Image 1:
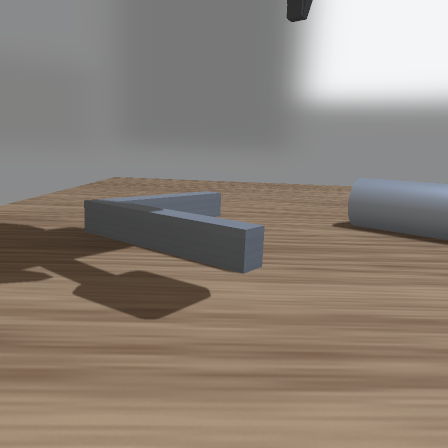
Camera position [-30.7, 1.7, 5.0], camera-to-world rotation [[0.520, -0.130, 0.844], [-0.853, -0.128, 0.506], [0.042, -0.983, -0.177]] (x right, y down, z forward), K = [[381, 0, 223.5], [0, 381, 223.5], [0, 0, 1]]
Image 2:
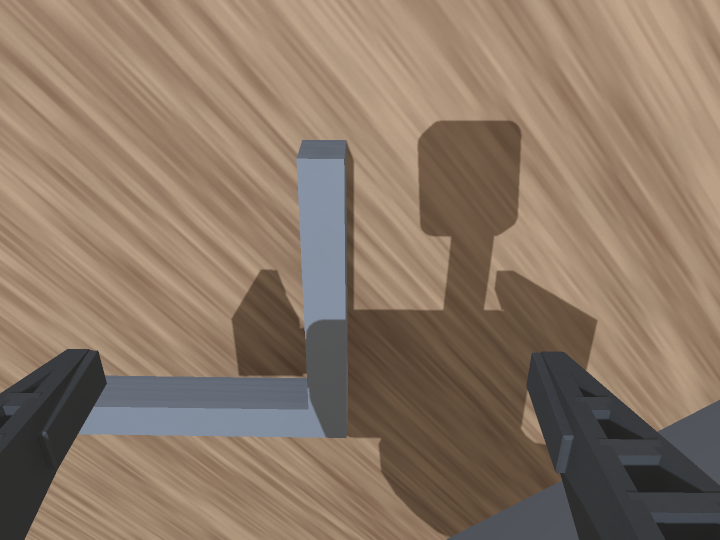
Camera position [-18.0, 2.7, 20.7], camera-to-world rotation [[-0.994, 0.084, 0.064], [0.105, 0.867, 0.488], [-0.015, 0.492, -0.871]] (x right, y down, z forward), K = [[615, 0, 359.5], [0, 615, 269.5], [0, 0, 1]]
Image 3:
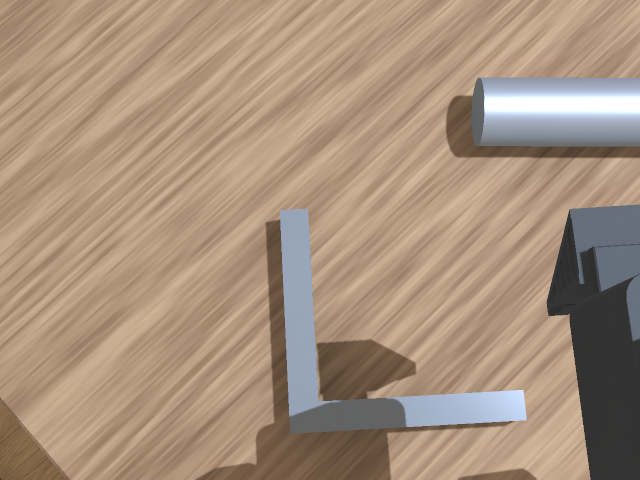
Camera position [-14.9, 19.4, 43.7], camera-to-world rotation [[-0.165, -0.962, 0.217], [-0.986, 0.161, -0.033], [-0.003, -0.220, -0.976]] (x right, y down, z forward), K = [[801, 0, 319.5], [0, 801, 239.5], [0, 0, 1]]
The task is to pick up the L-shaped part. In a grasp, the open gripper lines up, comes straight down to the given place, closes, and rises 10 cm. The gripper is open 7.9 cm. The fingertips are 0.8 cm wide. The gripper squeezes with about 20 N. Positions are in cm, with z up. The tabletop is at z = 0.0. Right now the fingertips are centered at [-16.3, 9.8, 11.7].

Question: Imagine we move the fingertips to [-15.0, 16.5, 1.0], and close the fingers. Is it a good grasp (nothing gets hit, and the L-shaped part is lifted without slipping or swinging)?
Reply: Yes

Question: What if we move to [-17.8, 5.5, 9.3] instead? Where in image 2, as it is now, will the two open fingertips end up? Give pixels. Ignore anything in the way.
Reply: [160, 97] and [590, 97]

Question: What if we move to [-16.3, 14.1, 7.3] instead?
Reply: [208, 390] and [489, 392]

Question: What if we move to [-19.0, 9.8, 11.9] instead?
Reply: [240, 365] and [683, 367]

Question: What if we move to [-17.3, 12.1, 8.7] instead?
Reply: [217, 362] and [540, 364]
